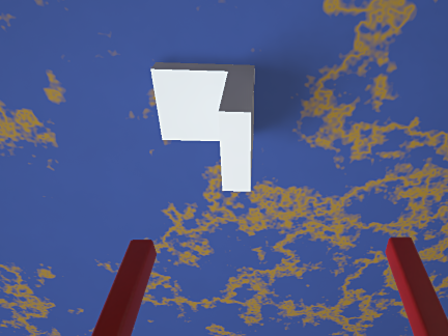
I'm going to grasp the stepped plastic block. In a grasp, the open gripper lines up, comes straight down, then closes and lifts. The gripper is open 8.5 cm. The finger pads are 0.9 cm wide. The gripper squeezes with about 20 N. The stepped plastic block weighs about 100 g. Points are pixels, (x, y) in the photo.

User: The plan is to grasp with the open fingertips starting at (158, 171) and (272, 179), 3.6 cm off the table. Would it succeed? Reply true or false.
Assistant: false
